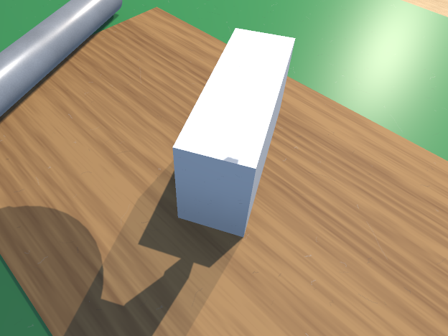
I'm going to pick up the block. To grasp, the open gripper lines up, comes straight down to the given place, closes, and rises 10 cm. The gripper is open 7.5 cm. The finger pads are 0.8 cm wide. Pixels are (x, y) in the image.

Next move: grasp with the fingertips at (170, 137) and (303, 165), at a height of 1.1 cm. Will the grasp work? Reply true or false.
true
